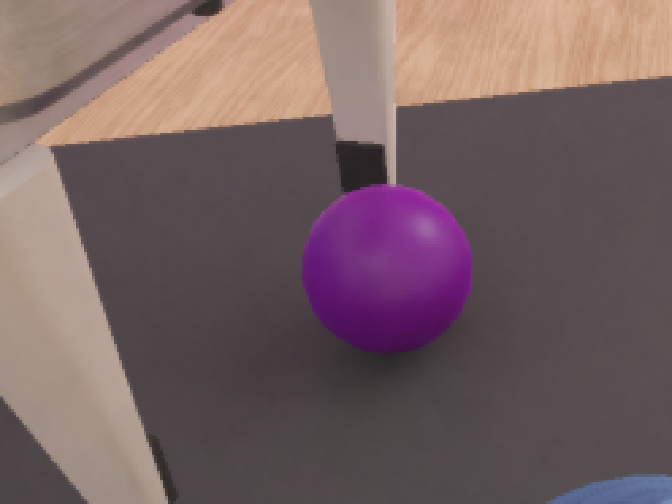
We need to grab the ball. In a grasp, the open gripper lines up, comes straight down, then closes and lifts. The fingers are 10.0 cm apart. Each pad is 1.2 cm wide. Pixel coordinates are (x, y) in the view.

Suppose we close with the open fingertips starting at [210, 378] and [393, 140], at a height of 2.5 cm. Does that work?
No
